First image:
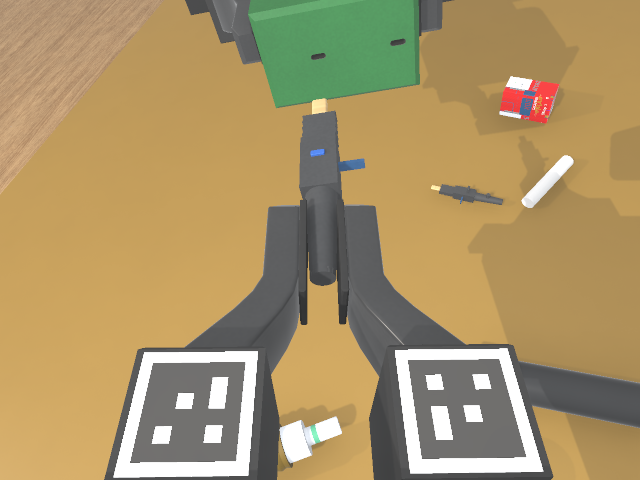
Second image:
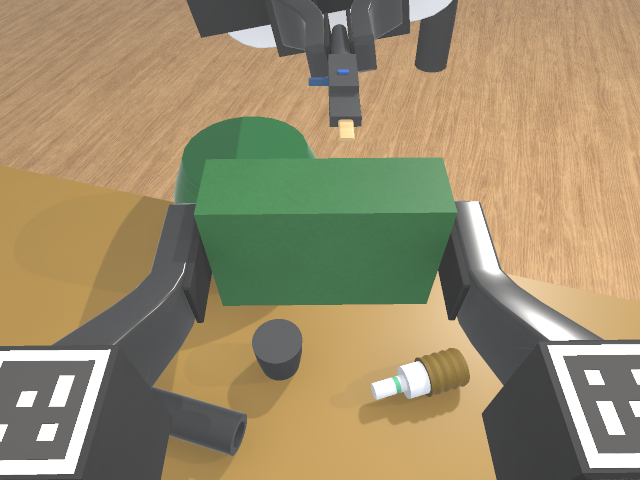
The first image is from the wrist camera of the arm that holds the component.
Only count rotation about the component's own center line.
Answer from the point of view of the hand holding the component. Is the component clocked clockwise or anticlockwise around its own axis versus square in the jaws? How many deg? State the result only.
Anticlockwise, 10 deg
